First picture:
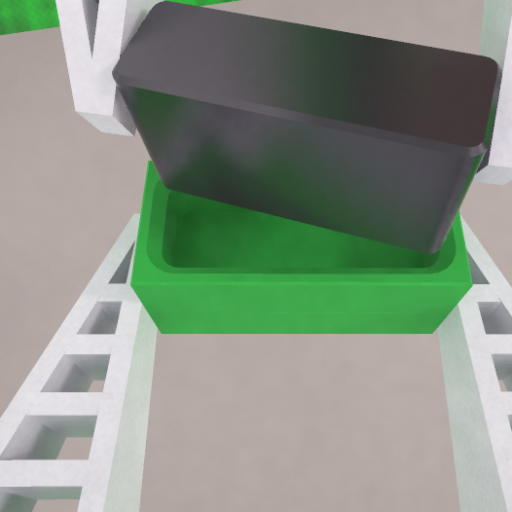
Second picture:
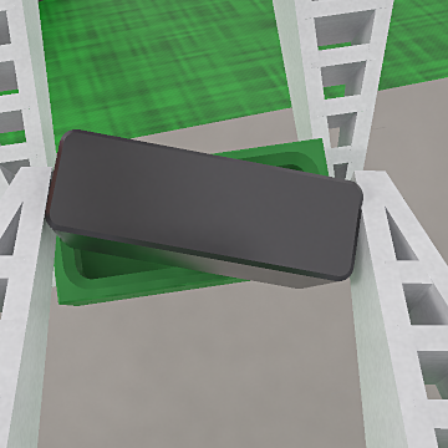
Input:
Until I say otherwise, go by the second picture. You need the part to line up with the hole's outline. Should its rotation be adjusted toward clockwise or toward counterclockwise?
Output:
It should be adjusted toward counterclockwise.
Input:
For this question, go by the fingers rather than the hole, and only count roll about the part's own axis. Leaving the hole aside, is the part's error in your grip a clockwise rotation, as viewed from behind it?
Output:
Yes
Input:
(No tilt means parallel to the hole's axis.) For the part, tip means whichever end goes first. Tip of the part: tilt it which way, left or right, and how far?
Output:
4° to the right
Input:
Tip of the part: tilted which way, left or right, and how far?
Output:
4° to the left
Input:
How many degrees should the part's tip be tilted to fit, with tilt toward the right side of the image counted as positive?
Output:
4°
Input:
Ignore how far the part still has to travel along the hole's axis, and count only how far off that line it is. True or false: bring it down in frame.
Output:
False
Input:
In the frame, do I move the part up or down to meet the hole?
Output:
up
